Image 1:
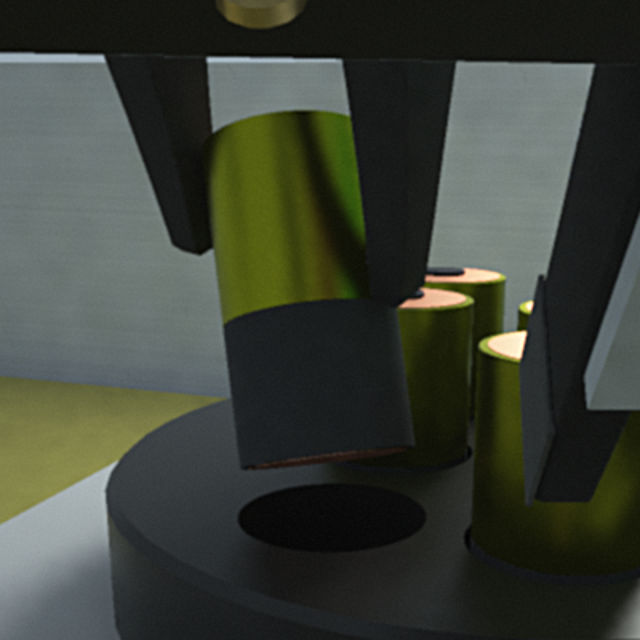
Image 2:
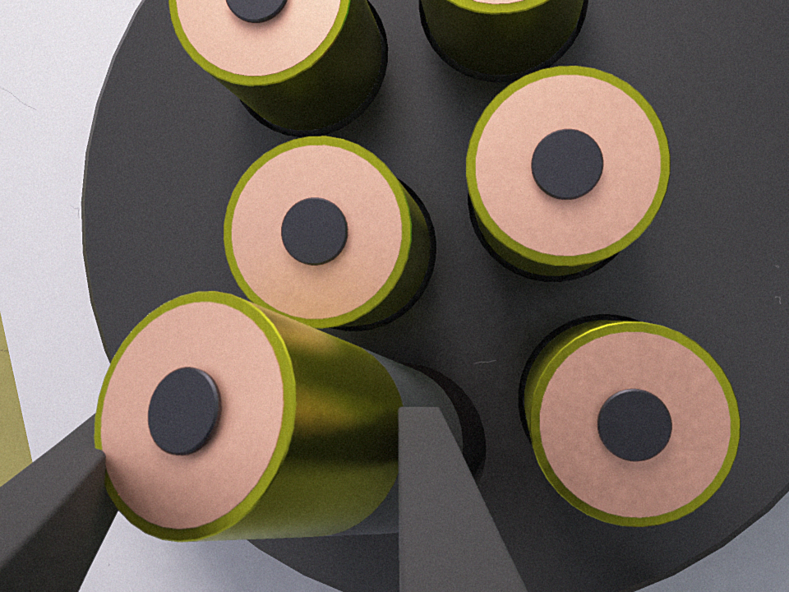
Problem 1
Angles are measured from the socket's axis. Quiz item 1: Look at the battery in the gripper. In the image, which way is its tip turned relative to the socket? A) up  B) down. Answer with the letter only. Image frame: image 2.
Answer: B

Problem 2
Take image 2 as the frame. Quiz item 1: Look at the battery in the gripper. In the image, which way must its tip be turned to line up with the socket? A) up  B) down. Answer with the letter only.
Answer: A

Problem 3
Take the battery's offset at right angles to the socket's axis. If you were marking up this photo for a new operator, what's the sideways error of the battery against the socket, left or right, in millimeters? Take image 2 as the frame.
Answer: Left, 2.0 mm

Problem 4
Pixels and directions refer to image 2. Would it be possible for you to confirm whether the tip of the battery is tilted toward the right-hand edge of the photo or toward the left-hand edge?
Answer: It is tilted toward the right-hand edge.

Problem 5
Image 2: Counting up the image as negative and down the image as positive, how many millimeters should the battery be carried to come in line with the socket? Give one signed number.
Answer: +1.5 mm
